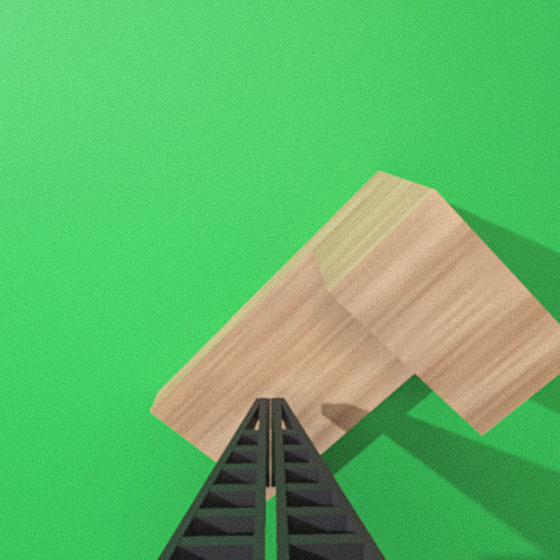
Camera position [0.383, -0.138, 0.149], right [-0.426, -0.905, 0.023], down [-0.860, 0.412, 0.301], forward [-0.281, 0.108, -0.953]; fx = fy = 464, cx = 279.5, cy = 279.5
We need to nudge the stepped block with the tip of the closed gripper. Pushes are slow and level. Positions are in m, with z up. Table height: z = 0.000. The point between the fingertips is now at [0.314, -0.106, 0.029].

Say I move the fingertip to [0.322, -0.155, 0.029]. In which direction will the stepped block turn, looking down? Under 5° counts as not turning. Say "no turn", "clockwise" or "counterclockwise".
no turn
